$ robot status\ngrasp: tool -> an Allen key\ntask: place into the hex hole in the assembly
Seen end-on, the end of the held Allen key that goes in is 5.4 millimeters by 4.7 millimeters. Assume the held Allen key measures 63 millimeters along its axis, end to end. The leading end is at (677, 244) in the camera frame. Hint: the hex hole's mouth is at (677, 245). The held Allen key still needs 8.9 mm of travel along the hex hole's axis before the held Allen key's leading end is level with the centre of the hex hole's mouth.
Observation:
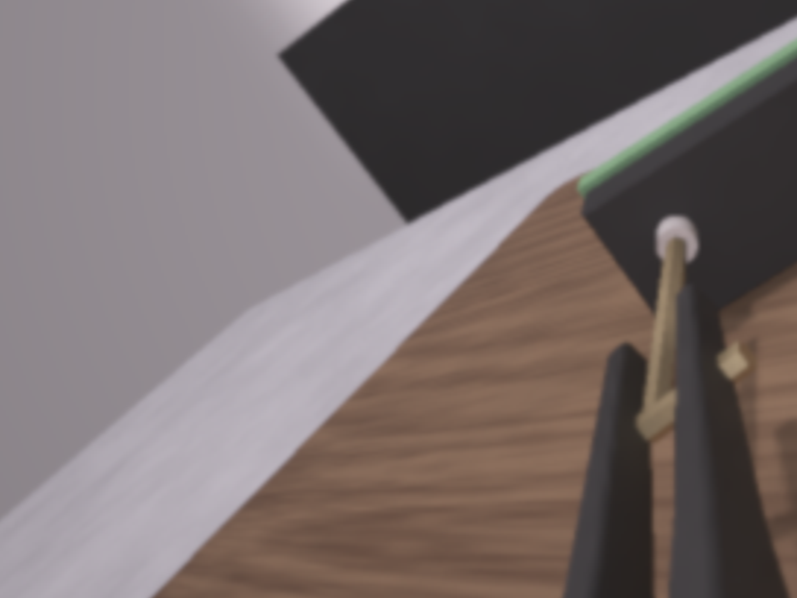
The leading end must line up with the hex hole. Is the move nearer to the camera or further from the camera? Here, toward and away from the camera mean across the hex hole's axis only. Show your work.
Leading end at (677, 244), hex hole at (677, 245)
Gap along the axis ≈ 8.9 mm
Pushed straight in, it lands at (676, 231)
Its miss has a component of 14.9 px nearer to the camera
Scale that way ≈ 3.75 px/mm
Offset = 14.9 / 3.75 = 4.0 mm
Answer: further

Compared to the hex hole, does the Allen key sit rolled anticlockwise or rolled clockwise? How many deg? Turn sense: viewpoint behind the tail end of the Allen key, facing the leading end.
Can't tell exactly from this view: somewhere between 2° anticlockwise and 36° anticlockwise. A closer look or another angle would help.

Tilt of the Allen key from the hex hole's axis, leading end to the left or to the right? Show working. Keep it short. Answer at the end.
Leading end at (677, 244)
50 mm back along its center line: (661, 382)
If it were straight, that would be at (683, 351)
The difference has a component of 23.6 px to the left
At about 5.42 px/mm, that's 23.6 / 5.42 = 4.4 mm
Its tail end leans asin(4.4 / 50) = 5° that way, so its leading end points to the right
Answer: right

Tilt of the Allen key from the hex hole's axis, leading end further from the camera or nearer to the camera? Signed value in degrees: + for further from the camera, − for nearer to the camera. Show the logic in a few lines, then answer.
If it were straight, the Allen key would be seen about 23° from end-on
It's seen about 30° from end-on
Its tail end leans 30 - 23 = 7° further from the camera, so its leading end points nearer to the camera
Answer: -7
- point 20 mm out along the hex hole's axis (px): (679, 280)
